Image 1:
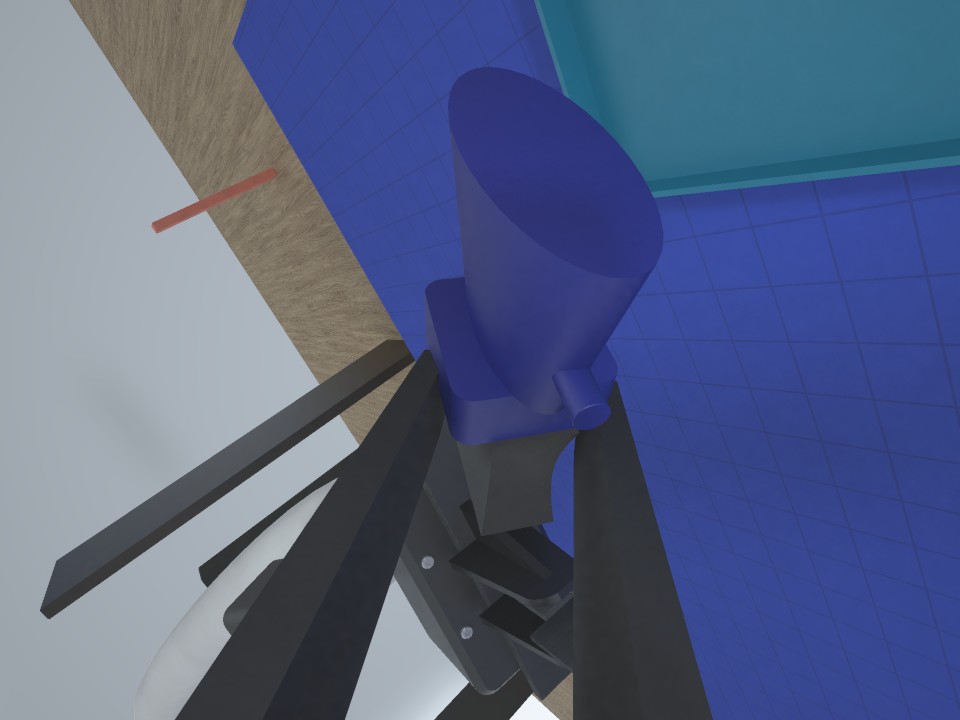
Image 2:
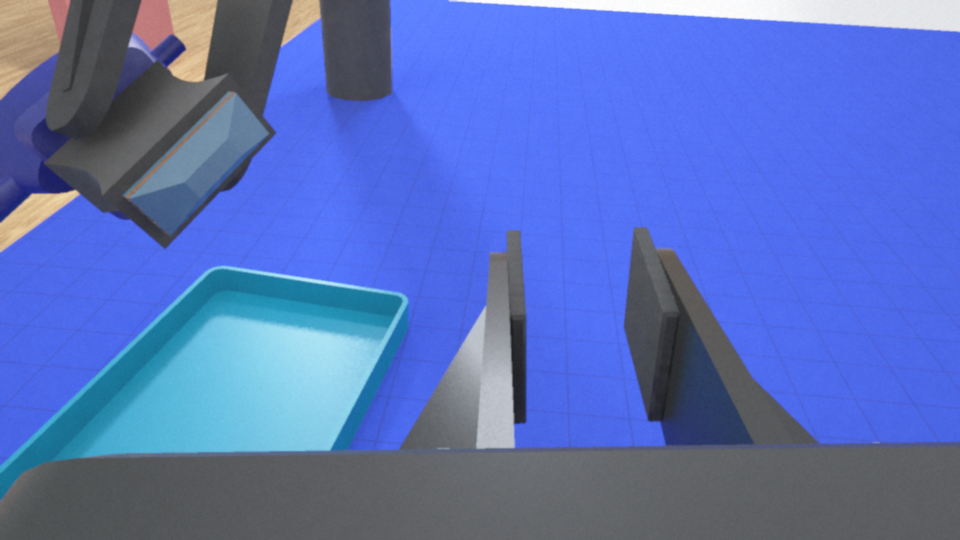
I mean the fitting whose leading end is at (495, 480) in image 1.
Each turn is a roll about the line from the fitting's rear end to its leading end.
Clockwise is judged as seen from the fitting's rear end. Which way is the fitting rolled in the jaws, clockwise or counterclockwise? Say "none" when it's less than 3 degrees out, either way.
counterclockwise

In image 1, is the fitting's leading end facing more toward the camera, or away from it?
away

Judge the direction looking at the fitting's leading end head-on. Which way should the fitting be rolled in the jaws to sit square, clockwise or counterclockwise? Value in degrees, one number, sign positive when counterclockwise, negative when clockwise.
23

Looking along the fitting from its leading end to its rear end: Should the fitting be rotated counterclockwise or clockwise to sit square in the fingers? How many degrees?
counterclockwise, 23 degrees

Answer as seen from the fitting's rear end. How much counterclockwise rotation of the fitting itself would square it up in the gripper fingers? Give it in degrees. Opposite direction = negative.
-23
